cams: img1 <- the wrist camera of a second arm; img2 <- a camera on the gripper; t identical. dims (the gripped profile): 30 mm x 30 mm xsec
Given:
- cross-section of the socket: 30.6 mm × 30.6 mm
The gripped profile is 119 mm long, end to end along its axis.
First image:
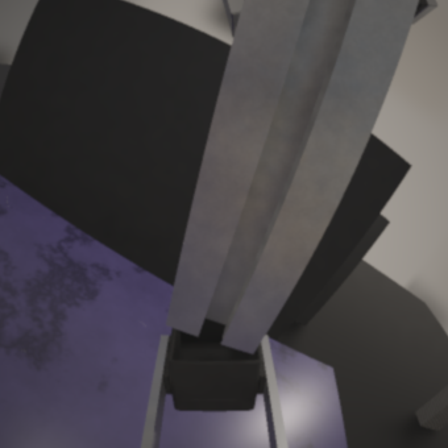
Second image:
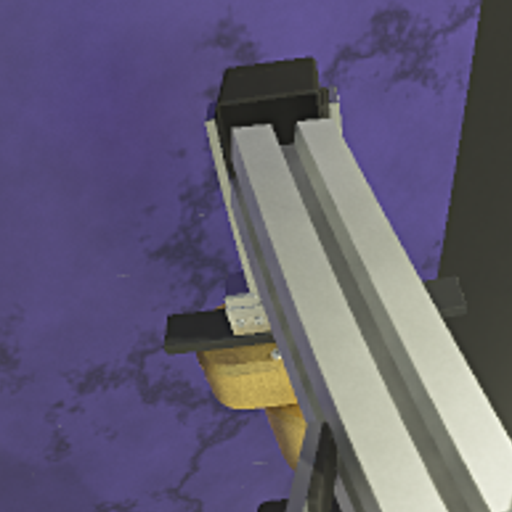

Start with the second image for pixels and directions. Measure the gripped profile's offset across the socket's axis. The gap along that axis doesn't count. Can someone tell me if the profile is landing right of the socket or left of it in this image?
It's landing right of it.

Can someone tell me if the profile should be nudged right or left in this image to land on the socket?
It should be nudged left.

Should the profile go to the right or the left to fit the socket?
It should go to the left.

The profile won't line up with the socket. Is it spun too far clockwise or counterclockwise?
It's spun 12° too far clockwise.

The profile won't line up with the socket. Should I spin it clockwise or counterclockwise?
Spin it 12° counterclockwise.

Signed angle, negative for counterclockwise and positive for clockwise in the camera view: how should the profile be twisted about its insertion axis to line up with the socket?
-12°

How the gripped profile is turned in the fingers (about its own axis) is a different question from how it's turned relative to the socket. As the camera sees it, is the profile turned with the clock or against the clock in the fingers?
with

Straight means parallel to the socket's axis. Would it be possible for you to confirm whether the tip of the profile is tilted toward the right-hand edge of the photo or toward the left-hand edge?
It is tilted toward the left-hand edge.

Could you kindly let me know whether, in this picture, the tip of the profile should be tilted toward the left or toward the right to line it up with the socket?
The tip should be tilted toward the right.

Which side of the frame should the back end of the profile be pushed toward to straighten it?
Left

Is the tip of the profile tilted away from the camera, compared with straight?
No
